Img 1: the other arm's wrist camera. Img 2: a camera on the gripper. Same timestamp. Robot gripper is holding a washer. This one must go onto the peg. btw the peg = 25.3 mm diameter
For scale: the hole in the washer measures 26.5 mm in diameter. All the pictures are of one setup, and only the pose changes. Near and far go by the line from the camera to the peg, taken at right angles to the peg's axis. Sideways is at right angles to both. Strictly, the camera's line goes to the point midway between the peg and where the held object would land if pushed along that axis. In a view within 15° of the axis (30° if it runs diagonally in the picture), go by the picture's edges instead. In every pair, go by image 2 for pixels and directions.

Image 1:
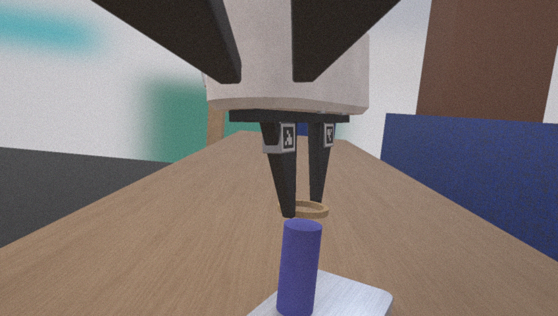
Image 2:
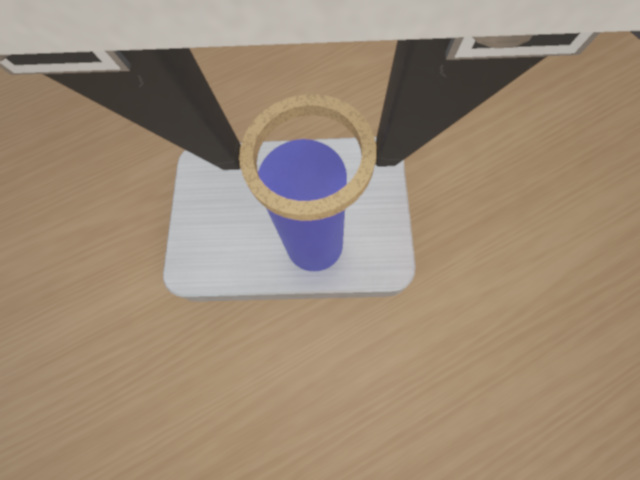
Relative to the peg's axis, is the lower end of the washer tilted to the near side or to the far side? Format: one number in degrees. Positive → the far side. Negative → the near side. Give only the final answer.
1
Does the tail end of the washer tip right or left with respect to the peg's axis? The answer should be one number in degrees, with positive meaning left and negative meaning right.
2
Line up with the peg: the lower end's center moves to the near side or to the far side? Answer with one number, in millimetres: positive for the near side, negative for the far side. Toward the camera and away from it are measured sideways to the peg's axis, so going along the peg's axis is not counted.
-0.5
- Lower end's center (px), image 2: (308, 159)

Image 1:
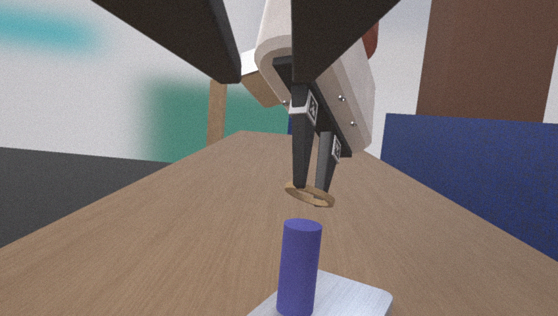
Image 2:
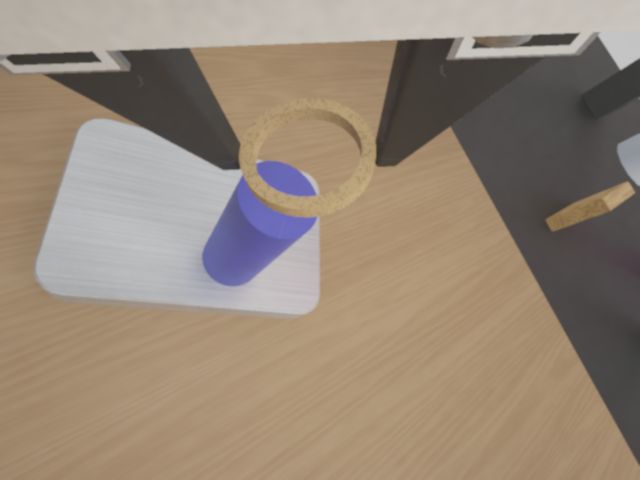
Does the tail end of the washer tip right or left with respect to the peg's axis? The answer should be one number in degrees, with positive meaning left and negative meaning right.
26
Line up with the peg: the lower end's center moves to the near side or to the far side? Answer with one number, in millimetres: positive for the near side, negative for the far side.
2.1
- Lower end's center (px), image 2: (308, 159)

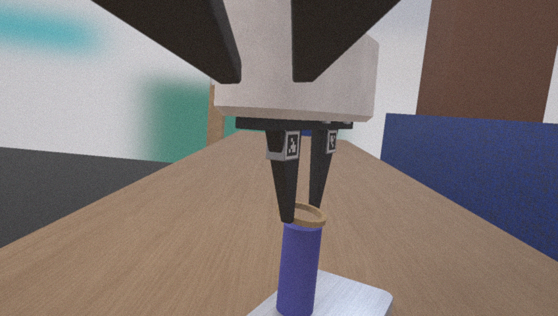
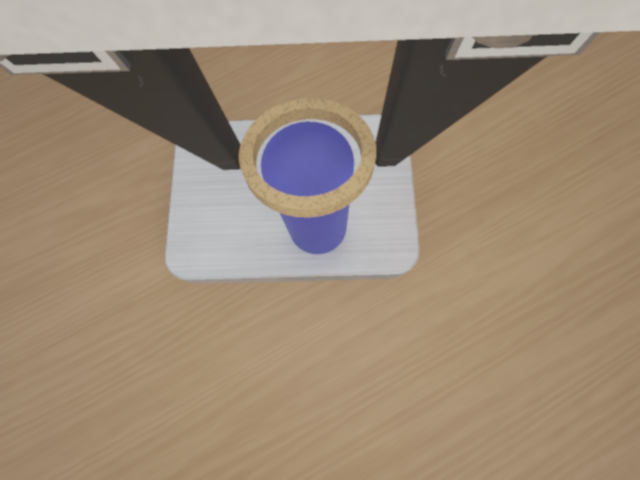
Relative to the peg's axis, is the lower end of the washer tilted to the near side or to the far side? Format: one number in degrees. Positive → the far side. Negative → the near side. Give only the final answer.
-10
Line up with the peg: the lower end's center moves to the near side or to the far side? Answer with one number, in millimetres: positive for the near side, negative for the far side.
-2.0
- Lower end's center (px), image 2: (308, 159)

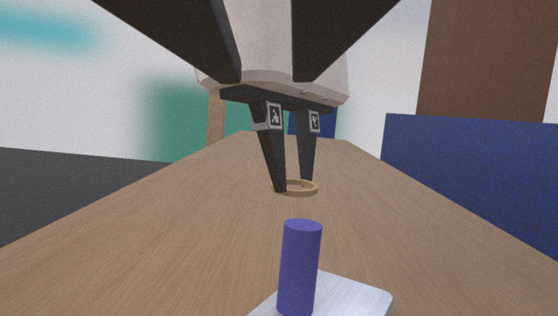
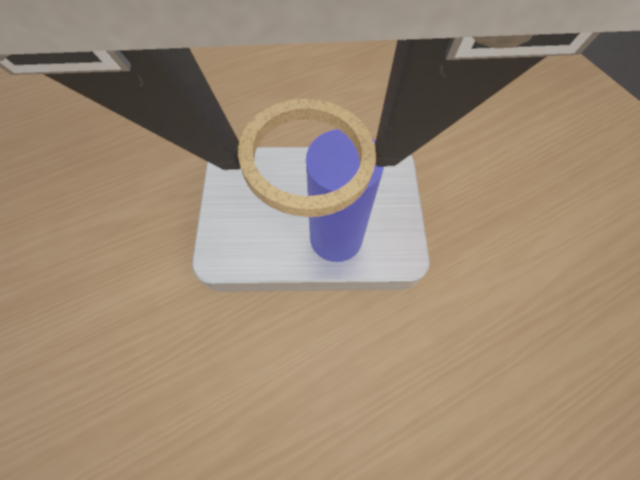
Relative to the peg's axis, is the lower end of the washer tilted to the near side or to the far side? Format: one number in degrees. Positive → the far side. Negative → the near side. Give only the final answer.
-1
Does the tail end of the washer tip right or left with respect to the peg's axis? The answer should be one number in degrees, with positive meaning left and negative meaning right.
-3
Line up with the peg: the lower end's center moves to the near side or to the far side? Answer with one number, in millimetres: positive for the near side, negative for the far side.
-15.0
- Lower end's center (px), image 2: (307, 159)

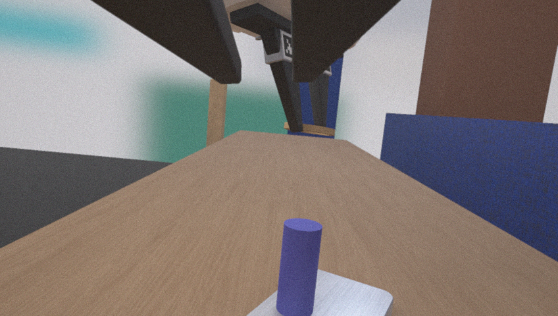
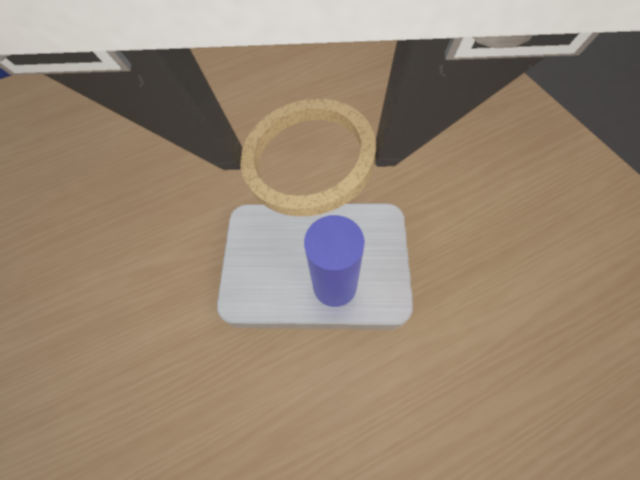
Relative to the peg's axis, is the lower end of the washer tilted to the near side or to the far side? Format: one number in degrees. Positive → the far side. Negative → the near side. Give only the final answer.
-1
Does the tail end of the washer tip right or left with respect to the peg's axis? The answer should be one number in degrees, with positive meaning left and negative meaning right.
7
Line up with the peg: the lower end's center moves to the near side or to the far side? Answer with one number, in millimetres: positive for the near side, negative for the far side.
-4.7
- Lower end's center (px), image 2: (309, 159)

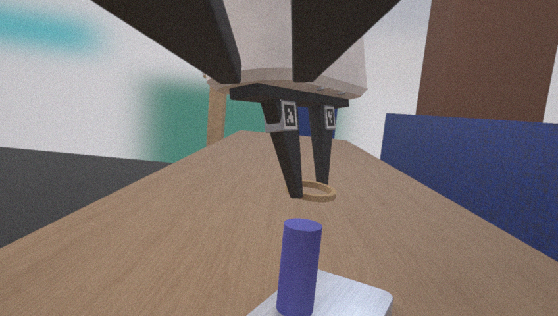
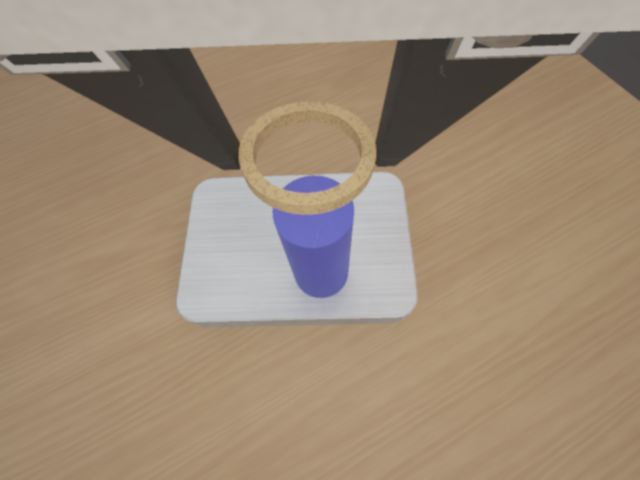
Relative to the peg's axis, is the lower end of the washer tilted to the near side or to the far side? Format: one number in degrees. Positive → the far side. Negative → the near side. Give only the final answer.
-4
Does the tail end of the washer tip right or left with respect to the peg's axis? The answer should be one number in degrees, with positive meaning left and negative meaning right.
-2
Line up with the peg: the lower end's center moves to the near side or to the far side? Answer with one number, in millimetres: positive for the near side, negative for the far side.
2.5
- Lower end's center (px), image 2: (308, 159)
